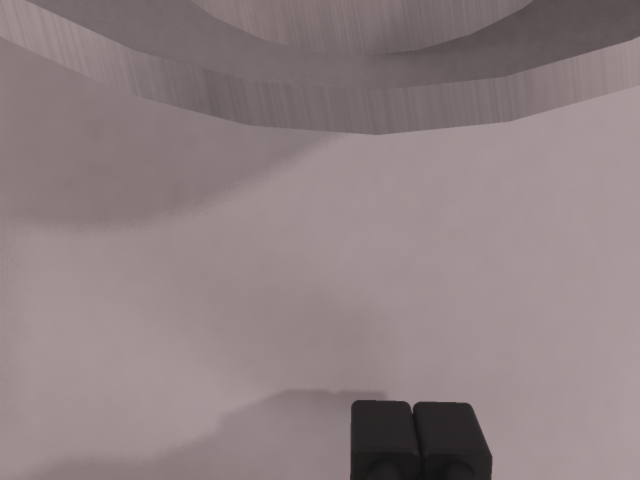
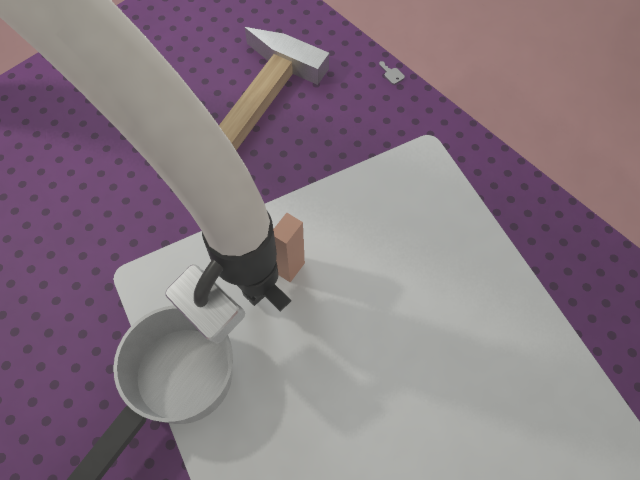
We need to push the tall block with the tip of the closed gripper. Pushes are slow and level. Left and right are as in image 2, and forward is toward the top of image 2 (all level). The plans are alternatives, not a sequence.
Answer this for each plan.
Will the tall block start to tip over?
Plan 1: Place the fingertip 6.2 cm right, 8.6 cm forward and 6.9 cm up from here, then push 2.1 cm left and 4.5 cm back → Yes.
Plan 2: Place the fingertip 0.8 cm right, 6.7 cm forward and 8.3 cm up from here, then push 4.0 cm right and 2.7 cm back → Yes.
